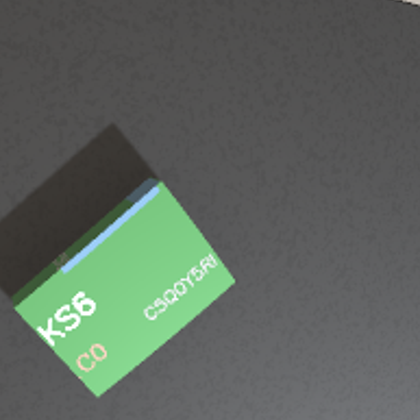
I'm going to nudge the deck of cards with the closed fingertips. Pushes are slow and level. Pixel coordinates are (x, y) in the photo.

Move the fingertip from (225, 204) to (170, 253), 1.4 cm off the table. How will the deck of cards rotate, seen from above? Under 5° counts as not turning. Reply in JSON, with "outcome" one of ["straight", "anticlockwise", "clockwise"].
{"outcome": "straight"}
